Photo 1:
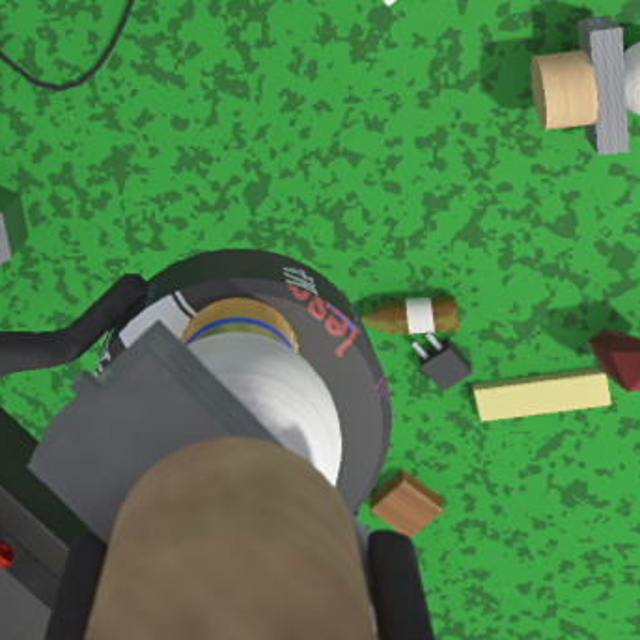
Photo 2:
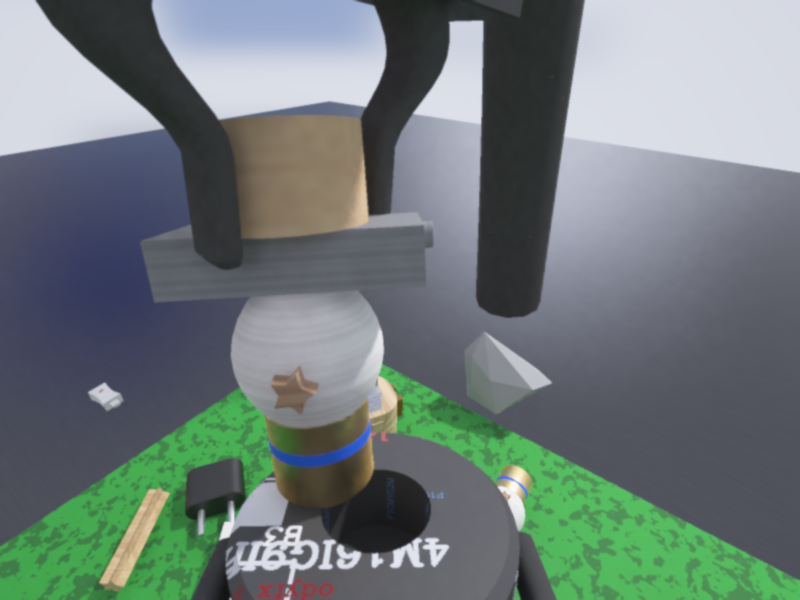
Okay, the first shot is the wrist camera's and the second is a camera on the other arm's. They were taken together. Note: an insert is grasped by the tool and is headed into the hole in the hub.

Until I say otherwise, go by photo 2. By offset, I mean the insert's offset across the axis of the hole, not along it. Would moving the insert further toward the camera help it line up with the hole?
Yes
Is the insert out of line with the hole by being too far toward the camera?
No
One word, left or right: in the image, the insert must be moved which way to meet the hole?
right
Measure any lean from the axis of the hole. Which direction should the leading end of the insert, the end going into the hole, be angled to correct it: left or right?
left
